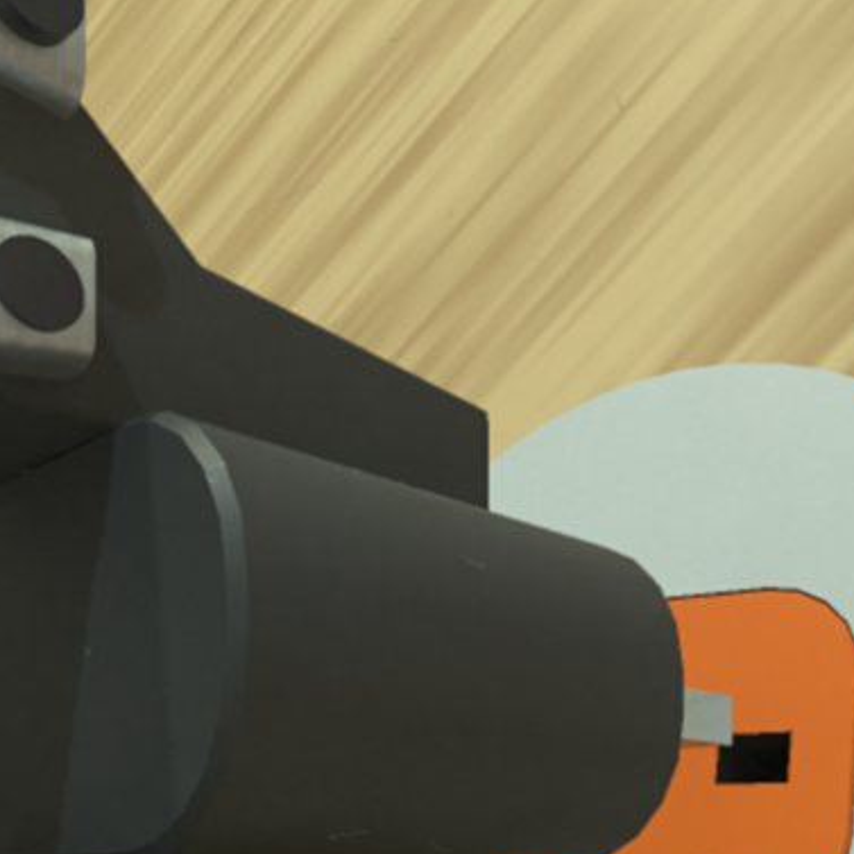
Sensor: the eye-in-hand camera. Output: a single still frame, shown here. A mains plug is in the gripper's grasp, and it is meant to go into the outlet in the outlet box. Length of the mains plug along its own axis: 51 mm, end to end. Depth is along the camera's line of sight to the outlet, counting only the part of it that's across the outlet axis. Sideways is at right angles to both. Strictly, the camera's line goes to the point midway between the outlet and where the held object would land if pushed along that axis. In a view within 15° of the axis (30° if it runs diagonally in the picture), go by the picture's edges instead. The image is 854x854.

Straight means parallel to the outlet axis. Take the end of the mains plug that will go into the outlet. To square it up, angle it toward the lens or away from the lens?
Away from the lens
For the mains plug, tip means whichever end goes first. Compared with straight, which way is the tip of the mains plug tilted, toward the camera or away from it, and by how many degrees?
Toward the camera, 6°
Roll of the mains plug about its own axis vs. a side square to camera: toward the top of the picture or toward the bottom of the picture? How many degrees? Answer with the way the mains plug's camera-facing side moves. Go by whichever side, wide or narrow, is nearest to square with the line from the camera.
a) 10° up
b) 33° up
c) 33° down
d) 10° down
a
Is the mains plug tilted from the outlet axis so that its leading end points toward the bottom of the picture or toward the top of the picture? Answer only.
Up
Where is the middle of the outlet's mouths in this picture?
(645, 761)
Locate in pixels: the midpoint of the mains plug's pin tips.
(605, 734)
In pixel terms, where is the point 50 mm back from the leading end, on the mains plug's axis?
(45, 664)
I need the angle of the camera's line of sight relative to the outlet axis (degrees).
30°
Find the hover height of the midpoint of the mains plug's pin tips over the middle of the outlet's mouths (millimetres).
9 mm
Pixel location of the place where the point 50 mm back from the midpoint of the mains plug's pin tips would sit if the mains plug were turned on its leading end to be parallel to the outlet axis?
(183, 471)
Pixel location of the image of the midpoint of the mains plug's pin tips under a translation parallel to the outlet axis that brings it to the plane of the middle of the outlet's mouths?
(647, 760)
